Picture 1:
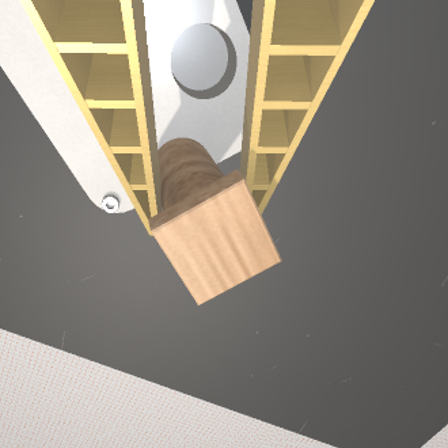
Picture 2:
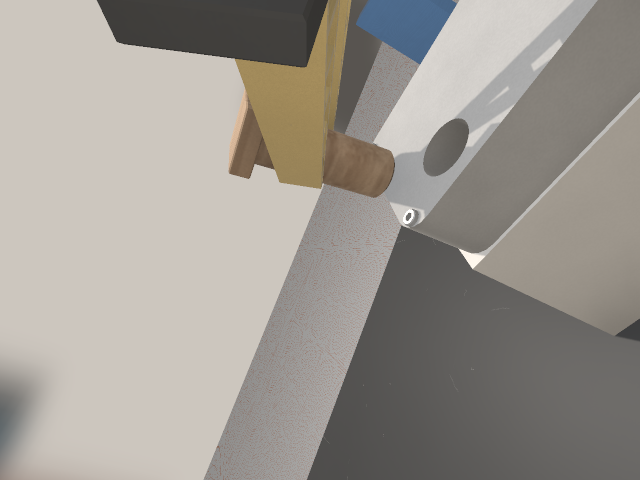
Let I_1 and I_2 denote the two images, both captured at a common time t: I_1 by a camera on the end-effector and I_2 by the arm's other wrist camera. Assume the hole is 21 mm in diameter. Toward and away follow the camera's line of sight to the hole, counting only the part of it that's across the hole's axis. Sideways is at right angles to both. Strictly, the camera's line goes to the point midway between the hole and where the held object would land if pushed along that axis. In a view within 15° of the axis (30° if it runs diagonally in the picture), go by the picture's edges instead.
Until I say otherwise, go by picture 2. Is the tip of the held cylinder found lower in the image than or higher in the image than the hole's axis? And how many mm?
Lower, 18.7 mm
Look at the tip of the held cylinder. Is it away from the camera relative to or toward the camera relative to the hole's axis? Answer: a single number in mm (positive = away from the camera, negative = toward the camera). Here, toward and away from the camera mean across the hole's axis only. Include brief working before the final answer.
Leading end at (382, 174), hole at (444, 147)
Gap along the axis ≈ 3.2 mm
Pushed straight in, it lands at (388, 177)
Its miss has a component of 34.7 px away from the camera
Scale that way ≈ 1.3 px/mm
Offset = 34.7 / 1.3 = 26.7 mm
Answer: +26.7
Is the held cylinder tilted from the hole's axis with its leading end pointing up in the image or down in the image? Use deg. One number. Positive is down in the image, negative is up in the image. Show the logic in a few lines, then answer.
Leading end at (382, 174)
50 mm back along its center line: (268, 138)
If it were straight, that would be at (272, 124)
The difference has a component of 13.8 px down in the image
At about 2.75 px/mm, that's 13.8 / 2.75 = 5.0 mm
Its rear end leans asin(5.0 / 50) = 6° that way, so its leading end points up in the image
Answer: -6
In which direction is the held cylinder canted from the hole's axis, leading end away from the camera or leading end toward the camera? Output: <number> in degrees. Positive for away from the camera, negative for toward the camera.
+3
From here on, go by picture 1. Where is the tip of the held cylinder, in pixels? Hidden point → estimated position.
(181, 168)
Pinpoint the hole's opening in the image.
(203, 62)
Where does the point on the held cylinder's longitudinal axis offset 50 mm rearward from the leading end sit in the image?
(210, 227)
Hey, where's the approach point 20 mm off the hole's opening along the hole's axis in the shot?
(209, 68)
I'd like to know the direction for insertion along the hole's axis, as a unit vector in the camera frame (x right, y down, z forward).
[-0.11, -0.54, 0.83]
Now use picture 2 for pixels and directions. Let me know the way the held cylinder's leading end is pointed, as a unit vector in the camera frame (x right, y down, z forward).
[0.91, 0.20, 0.37]
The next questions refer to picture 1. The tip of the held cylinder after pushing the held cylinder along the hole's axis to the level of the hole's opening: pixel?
(181, 165)
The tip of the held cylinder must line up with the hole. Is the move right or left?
Right
